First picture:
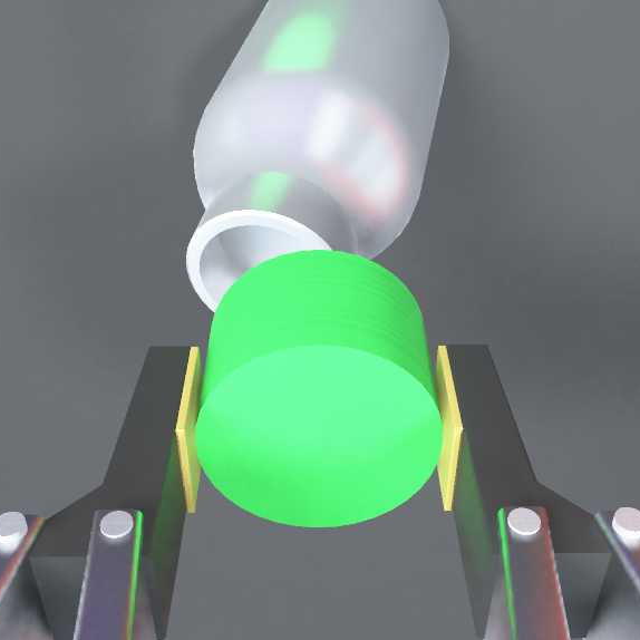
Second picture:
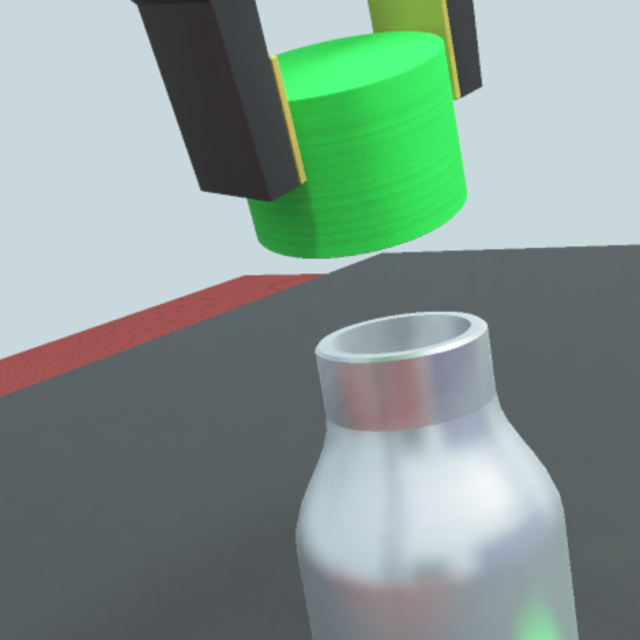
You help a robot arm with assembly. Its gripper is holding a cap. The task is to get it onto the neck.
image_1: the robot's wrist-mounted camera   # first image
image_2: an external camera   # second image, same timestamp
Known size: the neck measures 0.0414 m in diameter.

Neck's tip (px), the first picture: (264,280)
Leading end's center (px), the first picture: (318,341)
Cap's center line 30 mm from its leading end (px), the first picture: (319,440)
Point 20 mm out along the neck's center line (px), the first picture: (243,335)
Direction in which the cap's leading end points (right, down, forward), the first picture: [-0.01, -0.59, 0.81]
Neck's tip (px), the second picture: (400,333)
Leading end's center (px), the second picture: (361,211)
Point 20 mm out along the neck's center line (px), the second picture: (388,251)
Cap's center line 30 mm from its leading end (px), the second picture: (330,69)
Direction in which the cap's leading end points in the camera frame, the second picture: [0.20, 0.87, 0.46]
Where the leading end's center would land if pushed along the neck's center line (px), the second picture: (384,363)
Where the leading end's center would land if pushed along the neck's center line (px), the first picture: (346,243)
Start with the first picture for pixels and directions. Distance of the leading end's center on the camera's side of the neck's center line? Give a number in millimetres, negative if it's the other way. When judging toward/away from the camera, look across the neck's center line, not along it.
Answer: 20
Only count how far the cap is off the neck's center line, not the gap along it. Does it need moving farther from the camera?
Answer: Yes.
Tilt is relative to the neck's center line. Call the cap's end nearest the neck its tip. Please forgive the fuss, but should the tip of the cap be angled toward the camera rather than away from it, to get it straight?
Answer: Yes
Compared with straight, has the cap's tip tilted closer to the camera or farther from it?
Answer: Farther from the camera.
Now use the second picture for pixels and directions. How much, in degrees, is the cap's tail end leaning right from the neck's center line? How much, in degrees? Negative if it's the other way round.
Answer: -3
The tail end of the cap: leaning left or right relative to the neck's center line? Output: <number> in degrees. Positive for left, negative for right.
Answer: 3
